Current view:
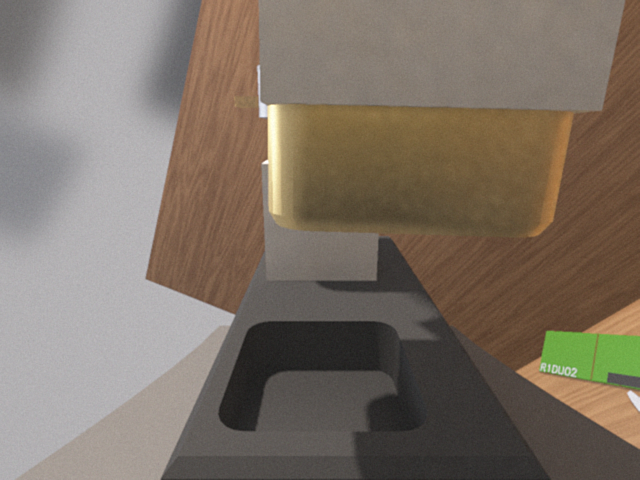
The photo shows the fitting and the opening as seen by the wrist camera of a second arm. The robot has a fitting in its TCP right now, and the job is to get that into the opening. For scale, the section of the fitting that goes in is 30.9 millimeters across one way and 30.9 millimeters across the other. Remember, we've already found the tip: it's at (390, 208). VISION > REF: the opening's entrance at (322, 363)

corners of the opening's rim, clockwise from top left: (250, 320), (393, 320), (435, 431), (210, 431)
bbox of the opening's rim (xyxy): [210, 320, 435, 431]
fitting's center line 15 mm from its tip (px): (398, 94)
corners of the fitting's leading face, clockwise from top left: (295, 191), (459, 195), (556, 238), (270, 230)
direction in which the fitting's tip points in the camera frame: [-0.03, 0.96, 0.26]
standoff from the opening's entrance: 29.4 mm
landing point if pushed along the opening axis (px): (380, 385)
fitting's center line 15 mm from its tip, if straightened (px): (396, 94)
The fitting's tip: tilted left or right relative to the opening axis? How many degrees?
1 degree left
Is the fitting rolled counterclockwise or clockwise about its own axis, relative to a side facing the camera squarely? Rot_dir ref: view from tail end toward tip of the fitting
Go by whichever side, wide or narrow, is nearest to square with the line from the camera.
counterclockwise
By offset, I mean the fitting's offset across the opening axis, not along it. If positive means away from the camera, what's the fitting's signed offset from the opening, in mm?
-5.1 mm
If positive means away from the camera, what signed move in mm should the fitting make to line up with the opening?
+5.1 mm
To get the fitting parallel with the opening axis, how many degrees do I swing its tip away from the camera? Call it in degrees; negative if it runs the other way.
+1
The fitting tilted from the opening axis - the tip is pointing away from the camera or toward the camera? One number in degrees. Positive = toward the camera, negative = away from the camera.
+1
